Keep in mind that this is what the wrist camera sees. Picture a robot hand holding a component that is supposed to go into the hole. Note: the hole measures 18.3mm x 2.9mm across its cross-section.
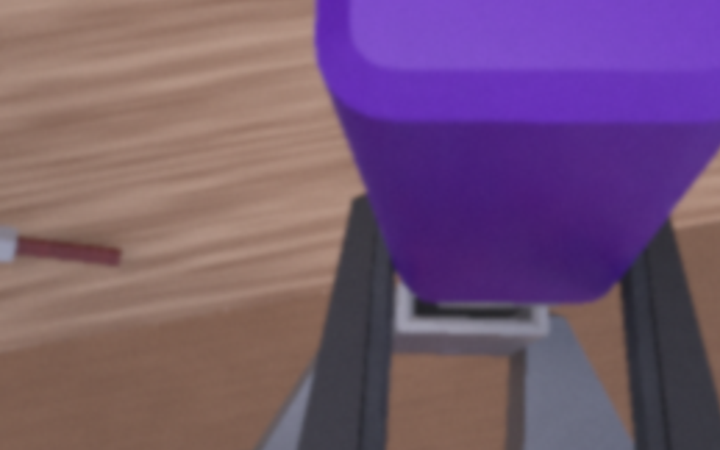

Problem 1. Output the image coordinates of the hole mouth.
(473, 308)
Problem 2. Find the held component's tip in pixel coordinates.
(498, 304)
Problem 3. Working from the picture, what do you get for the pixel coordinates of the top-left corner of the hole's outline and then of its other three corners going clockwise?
(413, 296), (533, 300), (533, 319), (412, 316)
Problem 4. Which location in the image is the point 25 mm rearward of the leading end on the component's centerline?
(502, 276)
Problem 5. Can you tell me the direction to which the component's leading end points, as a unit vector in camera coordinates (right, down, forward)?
[0.01, 0.33, 0.94]
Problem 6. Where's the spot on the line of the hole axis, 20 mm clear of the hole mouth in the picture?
(494, 288)
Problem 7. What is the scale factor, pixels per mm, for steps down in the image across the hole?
6.7
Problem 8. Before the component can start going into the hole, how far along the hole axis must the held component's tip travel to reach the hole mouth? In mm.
Can't tell exactly when looking along the axis: roughly 1 to 20 mm. A look from the side would settle it.
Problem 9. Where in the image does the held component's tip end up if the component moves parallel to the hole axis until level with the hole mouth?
(487, 313)
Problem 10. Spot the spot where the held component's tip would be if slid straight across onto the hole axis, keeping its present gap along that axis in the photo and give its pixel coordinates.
(484, 298)
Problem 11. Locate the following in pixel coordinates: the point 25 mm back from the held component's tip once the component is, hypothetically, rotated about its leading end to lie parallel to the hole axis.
(530, 275)
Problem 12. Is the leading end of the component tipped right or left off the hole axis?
Right
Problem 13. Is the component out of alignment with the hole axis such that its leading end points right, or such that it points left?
Right
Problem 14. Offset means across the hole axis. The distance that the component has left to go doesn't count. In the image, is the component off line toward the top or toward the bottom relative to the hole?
Toward the bottom
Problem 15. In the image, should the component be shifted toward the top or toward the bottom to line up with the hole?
Toward the top
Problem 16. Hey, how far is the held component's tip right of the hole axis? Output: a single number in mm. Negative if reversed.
2
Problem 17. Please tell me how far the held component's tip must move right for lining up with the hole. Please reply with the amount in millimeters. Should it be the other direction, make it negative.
-2
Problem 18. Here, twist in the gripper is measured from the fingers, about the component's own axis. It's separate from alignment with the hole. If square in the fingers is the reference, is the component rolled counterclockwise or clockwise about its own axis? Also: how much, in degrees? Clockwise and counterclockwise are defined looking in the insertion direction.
0°
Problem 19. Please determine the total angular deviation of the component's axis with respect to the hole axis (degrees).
8
